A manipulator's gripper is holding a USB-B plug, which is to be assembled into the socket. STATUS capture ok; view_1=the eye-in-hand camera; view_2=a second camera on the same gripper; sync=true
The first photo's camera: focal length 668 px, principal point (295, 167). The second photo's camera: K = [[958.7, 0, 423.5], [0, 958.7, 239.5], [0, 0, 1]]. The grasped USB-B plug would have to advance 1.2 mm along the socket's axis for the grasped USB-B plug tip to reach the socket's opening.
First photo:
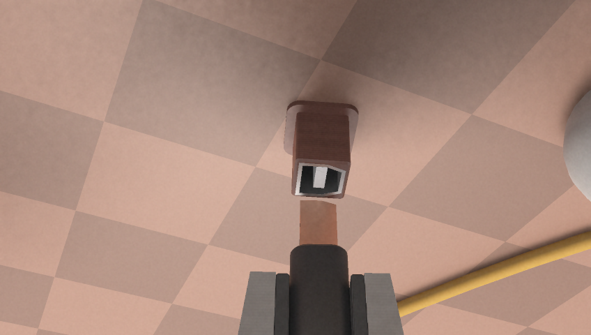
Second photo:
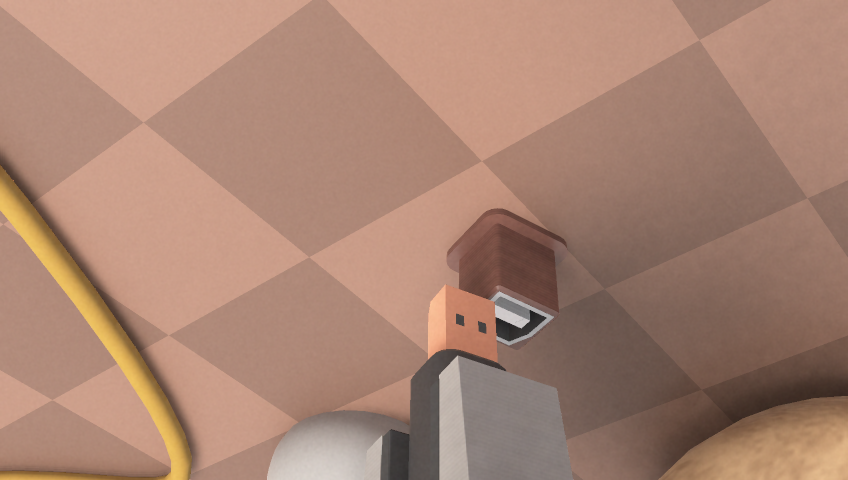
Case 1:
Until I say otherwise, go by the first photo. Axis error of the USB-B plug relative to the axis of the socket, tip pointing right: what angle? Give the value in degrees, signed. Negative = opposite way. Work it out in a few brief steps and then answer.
Tip at (317, 212)
20 mm back along its center line: (318, 296)
If it were straight, that would be at (317, 298)
The difference has a component of 1.2 px right
At about 5.39 px/mm, that's 1.2 / 5.39 = 0.2 mm
Its rear end leans asin(0.2 / 20) = 1° that way, so its tip points left
Answer: -1
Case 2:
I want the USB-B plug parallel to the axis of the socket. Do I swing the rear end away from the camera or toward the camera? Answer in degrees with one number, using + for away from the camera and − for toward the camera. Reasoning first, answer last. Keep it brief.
Tip at (317, 212)
20 mm back along its center line: (318, 296)
If it were straight, that would be at (317, 298)
The difference has a component of 2.0 px toward the camera
At about 2.74 px/mm, that's 2.0 / 2.74 = 0.7 mm
Its rear end leans asin(0.7 / 20) = 2° that way, so its tip points away from the camera
Answer: 2
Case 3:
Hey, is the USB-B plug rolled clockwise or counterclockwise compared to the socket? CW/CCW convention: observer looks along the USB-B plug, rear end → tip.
counterclockwise
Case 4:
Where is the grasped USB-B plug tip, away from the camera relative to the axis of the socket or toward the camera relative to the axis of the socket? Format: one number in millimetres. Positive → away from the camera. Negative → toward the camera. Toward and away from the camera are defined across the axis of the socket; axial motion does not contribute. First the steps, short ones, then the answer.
The first photo: tip at (317, 212), socket at (320, 180)
The second photo: tip at (457, 306), socket at (508, 320)
Let g be the gap along the axis, d the offset away from the first photo's camera, and s the offset to the right in the first photo
s ≈ -0.6 mm
In the first photo it looks 6.5 mm out along the axis: 0.77 g + 0.64 d = 6.5
In the second photo it looks -2.3 mm out along the axis: 0.77 g - 0.33 d + 0.55 s = -2.3
Solving: g = 1.2 mm, d = 8.7 mm
Answer: 8.7
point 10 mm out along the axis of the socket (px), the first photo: (320, 221)
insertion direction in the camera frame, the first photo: [0.02, -0.76, 0.65]
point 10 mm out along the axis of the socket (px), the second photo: (510, 375)
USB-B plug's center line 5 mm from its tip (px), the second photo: (458, 333)
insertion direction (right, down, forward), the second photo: [0.04, -0.71, 0.70]
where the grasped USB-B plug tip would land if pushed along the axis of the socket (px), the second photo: (457, 299)
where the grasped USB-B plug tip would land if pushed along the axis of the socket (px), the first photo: (317, 207)
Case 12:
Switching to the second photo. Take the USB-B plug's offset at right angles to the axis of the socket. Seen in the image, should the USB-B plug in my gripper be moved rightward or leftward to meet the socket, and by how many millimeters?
Rightward, 7.4 mm
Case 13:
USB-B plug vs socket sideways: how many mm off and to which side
7.4 mm, left
